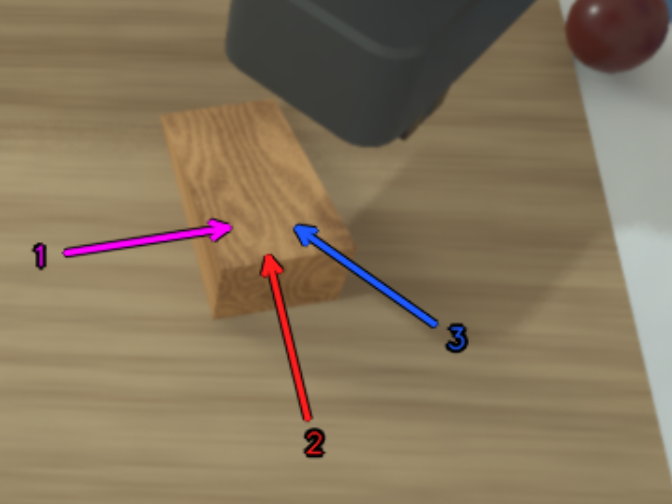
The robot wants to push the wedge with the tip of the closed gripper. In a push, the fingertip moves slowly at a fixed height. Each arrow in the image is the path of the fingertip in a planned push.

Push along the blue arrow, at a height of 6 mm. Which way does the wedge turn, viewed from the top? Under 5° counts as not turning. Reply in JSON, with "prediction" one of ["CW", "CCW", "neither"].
{"prediction": "neither"}
